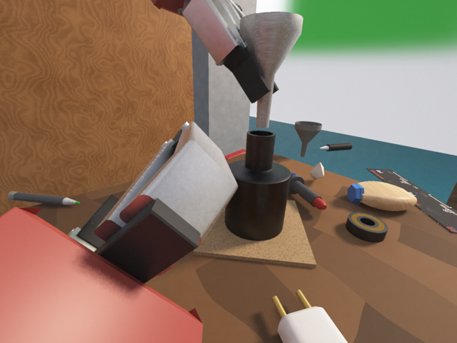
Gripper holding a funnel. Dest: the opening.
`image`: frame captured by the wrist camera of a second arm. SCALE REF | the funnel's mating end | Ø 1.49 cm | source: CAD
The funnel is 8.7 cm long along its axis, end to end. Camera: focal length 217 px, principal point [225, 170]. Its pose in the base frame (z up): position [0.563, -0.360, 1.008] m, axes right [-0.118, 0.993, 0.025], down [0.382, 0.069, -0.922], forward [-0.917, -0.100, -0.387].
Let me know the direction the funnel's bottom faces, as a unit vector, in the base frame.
[0.00, 0.01, -1.00]
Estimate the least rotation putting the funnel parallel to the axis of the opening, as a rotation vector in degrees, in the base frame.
[-1, 0, 0]
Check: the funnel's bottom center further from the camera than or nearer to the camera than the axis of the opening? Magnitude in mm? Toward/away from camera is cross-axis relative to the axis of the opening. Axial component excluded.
Hard to tell from this view: probably between 1 mm nearer and 18 mm further. A closer look or another angle would help.
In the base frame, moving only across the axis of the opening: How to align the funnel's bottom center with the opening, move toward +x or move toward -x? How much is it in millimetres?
Unclear from this view: somewhere between 6 mm +x and 23 mm +x. A closer look or another angle would help.
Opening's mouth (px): [261, 133]
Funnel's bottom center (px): [262, 126]
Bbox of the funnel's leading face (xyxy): [256, 125, 268, 128]
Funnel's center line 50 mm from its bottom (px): [266, 70]
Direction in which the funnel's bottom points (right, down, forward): [-0.01, 0.92, 0.38]
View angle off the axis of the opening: 77 degrees
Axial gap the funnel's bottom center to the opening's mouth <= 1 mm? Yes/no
No
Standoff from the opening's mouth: 4 mm
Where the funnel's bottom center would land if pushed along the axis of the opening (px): [261, 131]
